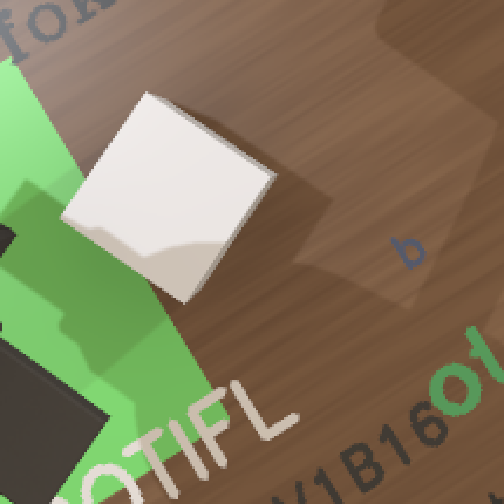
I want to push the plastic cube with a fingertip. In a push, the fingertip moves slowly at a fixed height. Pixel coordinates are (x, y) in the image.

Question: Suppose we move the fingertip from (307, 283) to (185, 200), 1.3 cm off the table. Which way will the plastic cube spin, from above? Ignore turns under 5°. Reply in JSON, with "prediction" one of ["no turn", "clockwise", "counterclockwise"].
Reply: {"prediction": "no turn"}
